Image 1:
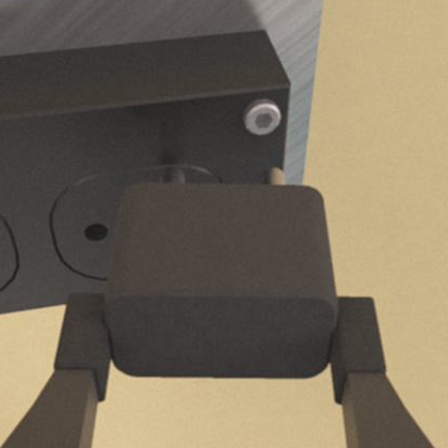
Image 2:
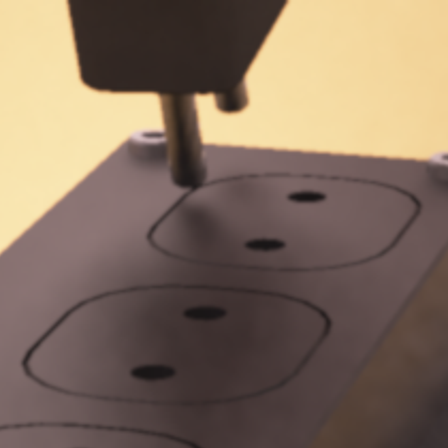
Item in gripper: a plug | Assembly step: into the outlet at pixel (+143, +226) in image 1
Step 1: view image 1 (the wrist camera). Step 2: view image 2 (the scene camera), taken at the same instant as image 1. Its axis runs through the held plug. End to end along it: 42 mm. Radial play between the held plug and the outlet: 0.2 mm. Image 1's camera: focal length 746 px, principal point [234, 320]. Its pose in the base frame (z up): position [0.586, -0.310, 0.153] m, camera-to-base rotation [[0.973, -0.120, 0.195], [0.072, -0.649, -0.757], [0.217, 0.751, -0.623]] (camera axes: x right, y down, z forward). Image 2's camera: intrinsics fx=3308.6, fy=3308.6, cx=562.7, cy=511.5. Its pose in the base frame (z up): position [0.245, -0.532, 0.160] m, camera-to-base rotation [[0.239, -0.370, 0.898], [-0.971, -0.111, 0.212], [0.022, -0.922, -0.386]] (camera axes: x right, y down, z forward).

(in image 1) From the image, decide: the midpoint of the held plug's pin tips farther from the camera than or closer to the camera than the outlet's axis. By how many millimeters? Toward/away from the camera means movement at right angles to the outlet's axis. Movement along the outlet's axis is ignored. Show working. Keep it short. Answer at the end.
Image 1: tip at [222, 175], outlet at [143, 226]
Image 2: tip at [212, 144], outlet at [286, 220]
Let g be the gap along the axis, d the offset away from image 1's camera, and s the offset to the right in image 1
s ≈ 17.7 mm
In image 1 it looks -6.5 mm out along the axis: 0.68 g + 0.73 d - 0.06 s = -6.5
In image 2 it looks 9.3 mm out along the axis: 0.95 g - 0.03 d + 0.3 s = 9.3
Solving: g = 3.9 mm, d = -11.0 mm
Answer: closer, 11.0 mm
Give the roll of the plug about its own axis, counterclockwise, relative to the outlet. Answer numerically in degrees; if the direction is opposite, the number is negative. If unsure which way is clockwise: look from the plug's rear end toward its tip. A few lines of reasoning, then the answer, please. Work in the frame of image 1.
Across its tip, its midline runs from [161, 174] to [284, 176]
Matched to the outlet, that would run from [161, 174] to [284, 175]
So it's rolled about 1° clockwise
Answer: -1
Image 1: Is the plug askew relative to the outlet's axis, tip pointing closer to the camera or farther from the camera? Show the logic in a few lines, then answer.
If it were straight, the plug would be seen about 41° from end-on
It's seen about 36° from end-on
Its rear end leans 41 - 36 = 5° closer to the camera, so its tip points farther from the camera
Answer: farther
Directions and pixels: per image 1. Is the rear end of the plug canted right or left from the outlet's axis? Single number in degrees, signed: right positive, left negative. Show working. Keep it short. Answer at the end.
Tip at [222, 175]
30 mm back along its center line: [221, 286]
If it were straight, that would be at [260, 290]
The difference has a component of 37.3 px left
At about 6.13 px/mm, that's 37.3 / 6.13 = 6.1 mm
Its rear end leans asin(6.1 / 30) = 12° that way, so its tip points right
Answer: -12
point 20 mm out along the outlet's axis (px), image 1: [158, 298]
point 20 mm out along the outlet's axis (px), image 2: [284, 54]
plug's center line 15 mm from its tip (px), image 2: [195, 33]
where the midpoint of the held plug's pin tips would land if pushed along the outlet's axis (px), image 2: [212, 174]
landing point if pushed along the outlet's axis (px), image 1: [218, 162]
